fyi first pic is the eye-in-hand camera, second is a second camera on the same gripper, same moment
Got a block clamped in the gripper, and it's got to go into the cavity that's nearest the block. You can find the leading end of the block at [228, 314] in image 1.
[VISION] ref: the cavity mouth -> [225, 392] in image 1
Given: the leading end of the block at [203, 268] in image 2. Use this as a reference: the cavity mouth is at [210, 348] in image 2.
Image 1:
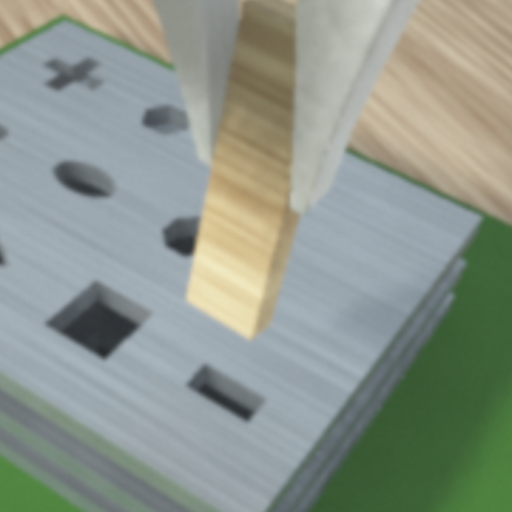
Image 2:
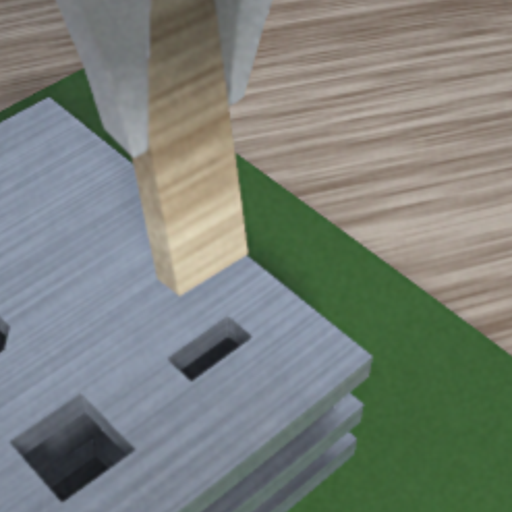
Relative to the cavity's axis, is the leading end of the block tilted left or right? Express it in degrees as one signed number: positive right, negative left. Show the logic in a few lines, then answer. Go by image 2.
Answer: Leading end at [203, 268]
30 mm back along its center line: [177, 114]
If it were straight, that would be at [197, 130]
The difference has a component of 19.6 px left
At about 6.81 px/mm, that's 19.6 / 6.81 = 2.9 mm
Its top leans asin(2.9 / 30) = 6° that way, so its leading end points right
Answer: 6
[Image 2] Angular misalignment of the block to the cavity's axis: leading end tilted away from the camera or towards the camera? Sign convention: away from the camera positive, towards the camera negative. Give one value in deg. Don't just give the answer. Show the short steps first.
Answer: If it were straight, the block would be seen about 42° from end-on
It's seen about 50° from end-on
Its top leans 50 - 42 = 8° away from the camera, so its leading end points towards the camera
Answer: -8
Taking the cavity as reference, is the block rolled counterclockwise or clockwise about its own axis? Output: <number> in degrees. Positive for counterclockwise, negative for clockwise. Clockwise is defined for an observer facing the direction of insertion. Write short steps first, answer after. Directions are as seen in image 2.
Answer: Across its leading end, its midline runs from [170, 288] to [235, 248]
Matched to the cavity, that would run from [171, 289] to [234, 248]
So it's rolled about 2° clockwise
Answer: -2
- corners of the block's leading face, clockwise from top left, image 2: [159, 280], [224, 241], [245, 256], [180, 296]
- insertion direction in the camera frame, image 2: [0.01, 0.69, 0.72]
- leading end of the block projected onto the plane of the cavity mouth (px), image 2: [206, 351]
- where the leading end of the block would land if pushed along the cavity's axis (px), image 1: [221, 390]
